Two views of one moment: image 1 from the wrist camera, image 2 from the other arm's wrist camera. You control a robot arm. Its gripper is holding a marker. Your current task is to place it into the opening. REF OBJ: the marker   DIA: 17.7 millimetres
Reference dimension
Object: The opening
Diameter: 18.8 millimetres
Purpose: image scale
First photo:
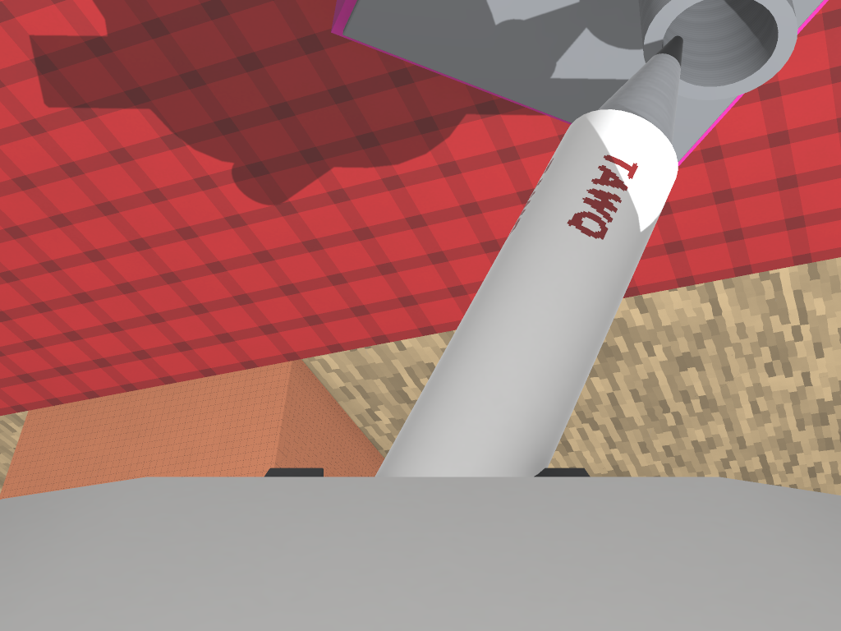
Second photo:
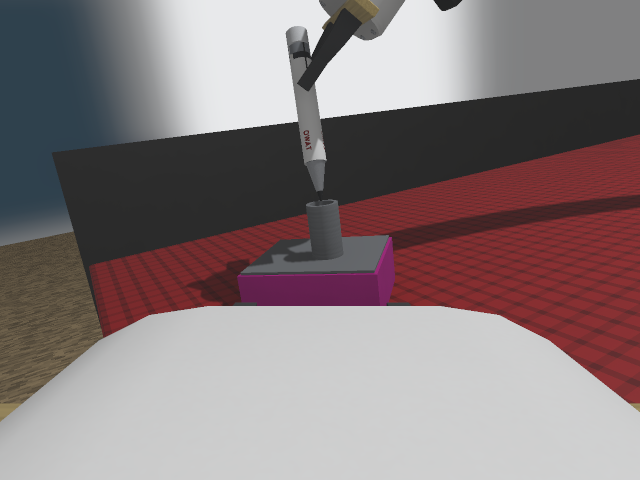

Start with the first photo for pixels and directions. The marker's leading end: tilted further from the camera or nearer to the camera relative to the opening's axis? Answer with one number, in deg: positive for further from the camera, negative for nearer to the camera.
8
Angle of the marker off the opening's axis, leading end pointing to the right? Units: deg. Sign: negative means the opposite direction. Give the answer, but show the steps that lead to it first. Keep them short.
Leading end at (678, 40)
50 mm back along its center line: (576, 244)
If it were straight, that would be at (707, 273)
The difference has a component of 123.7 px to the left
At about 7.36 px/mm, that's 123.7 / 7.36 = 16.8 mm
Its tail end leans asin(16.8 / 50) = 20° that way, so its leading end points to the right
=> 20
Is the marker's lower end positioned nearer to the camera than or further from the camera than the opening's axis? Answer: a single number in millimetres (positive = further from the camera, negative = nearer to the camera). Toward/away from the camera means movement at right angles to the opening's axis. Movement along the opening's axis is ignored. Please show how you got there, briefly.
The first photo: leading end at (678, 40), opening at (719, 43)
The second photo: leading end at (321, 200), opening at (321, 203)
Let g be the gap along the axis, d the offset away from the first photo's camera, and s the offset to the right in the first photo
s ≈ -6.5 mm
In the first photo it looks -1.9 mm out along the axis: 0.64 g + 0.77 d + 0.02 s = -1.9
In the second photo it looks 1.8 mm out along the axis: 0.98 g - 0.08 d - 0.17 s = 1.8
Solving: g = 0.5 mm, d = -2.7 mm
=> -2.7
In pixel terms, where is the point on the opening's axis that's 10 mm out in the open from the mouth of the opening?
(725, 83)
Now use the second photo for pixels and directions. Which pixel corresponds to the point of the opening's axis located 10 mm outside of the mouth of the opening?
(320, 190)
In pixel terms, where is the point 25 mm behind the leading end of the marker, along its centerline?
(316, 170)
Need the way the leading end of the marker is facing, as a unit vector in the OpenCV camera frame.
[0.14, 0.99, -0.10]
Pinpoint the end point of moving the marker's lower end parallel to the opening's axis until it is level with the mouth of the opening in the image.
(321, 201)
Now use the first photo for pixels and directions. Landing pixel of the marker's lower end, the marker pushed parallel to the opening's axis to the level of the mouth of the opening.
(677, 38)
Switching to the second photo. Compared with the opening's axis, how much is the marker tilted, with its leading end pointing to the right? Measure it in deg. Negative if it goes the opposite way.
1
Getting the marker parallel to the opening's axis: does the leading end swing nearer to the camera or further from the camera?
Further
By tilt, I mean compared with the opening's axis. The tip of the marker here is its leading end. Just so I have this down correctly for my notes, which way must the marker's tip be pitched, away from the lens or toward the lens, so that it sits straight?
Away
